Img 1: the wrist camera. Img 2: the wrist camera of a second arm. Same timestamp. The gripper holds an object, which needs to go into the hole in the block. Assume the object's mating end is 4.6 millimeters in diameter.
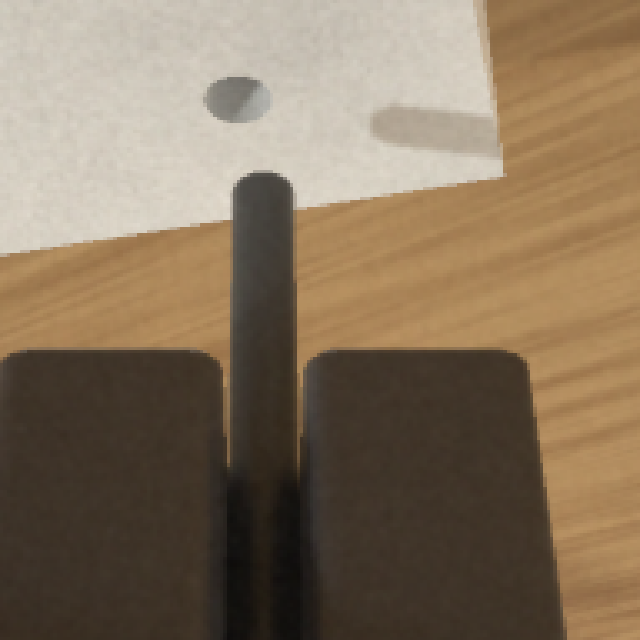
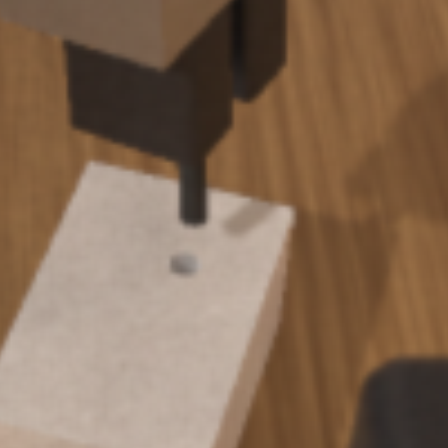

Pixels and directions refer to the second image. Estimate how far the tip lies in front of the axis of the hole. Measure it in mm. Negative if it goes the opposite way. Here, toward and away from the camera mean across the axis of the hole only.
-2
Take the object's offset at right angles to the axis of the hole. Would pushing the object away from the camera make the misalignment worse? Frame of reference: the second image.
Yes
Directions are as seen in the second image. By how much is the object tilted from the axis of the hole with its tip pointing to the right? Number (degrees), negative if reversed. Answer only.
5
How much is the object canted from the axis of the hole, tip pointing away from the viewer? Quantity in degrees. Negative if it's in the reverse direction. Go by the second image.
-2
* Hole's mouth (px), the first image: (238, 100)
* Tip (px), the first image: (263, 193)
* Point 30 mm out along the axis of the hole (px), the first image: (233, 435)
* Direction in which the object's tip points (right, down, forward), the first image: [0.00, -0.78, 0.62]
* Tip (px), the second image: (194, 218)
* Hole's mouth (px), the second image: (184, 264)
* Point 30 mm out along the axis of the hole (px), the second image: (195, 129)
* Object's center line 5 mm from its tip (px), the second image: (193, 194)
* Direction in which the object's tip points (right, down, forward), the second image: [0.08, 0.70, 0.71]
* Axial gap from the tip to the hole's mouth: 9 mm
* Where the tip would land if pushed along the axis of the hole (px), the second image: (190, 257)
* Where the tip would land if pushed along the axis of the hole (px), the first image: (263, 100)
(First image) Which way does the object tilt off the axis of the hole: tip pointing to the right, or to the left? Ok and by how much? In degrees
0 deg
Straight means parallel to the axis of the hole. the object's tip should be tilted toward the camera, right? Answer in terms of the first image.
yes
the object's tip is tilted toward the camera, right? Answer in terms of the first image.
no
